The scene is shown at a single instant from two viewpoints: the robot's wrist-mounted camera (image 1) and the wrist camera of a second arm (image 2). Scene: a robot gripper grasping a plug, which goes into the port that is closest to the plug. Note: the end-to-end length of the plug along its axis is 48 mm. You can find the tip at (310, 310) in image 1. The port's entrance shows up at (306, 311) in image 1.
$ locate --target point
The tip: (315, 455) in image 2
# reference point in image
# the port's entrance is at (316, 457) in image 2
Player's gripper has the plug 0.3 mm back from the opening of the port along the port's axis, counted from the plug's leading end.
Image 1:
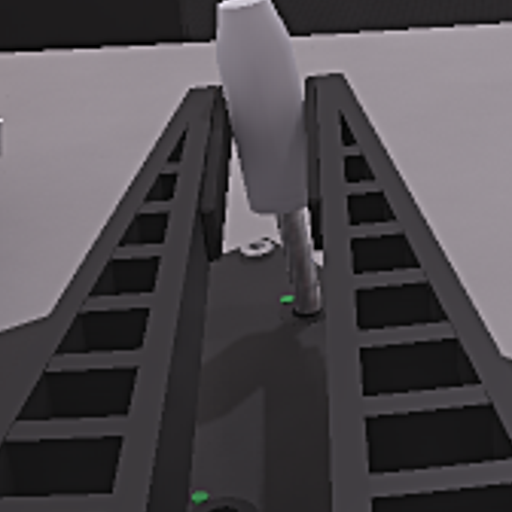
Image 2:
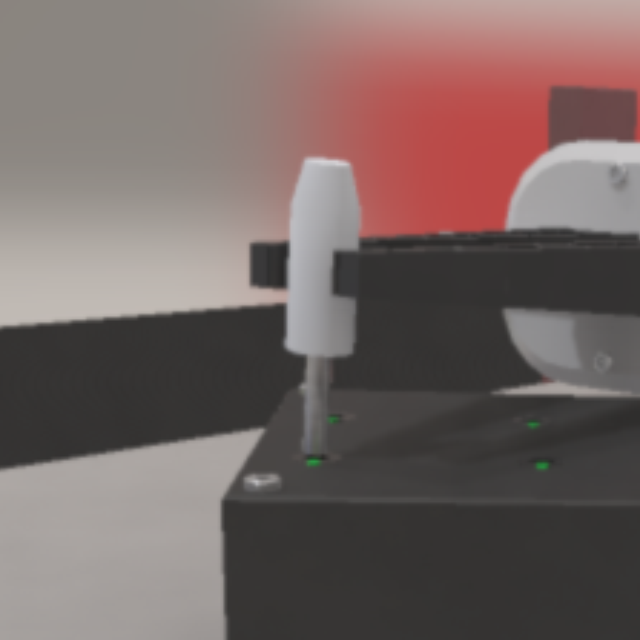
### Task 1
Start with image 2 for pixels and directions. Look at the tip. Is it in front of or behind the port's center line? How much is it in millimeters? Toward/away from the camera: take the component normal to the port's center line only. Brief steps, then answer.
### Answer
Image 2: tip at (315, 455), port at (316, 457)
Image 1: tip at (310, 310), port at (306, 311)
Let g be the gap along the axis, d the offset away from image 2's camera, and s the offset to the right in image 2
s ≈ -0.2 mm
In image 2 it looks 0.4 mm out along the axis: 0.98 g + 0.21 d = 0.4
In image 1 it looks 0.6 mm across the axis (right is positive): 0.6 d - 0.8 s = 0.6
Solving: g = 0.3 mm, d = 0.7 mm
So: Behind, 0.7 mm
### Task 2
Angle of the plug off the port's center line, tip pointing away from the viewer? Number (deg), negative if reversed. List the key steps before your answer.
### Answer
If it were straight, the plug would be seen about 78° from end-on
It's seen about 74° from end-on
Its top leans 78 - 74 = 4° toward the viewer, so its tip points away from the viewer
So: +4
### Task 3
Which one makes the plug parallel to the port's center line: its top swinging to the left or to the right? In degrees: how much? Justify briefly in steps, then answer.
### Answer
Tip at (315, 455)
30 mm back along its center line: (322, 275)
If it were straight, that would be at (312, 272)
The difference has a component of 10.8 px to the right
At about 6.38 px/mm, that's 10.8 / 6.38 = 1.7 mm
Its top leans asin(1.7 / 30) = 3° that way, so its tip points to the left
So: Left, 3°
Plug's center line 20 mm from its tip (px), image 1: (283, 186)
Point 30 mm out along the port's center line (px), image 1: (284, 121)
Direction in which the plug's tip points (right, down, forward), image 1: [0.21, 0.96, 0.17]
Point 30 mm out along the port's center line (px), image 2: (313, 274)
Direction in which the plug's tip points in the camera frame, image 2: [-0.11, 0.94, 0.33]
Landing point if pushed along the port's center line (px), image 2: (315, 456)
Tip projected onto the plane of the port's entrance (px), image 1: (310, 312)
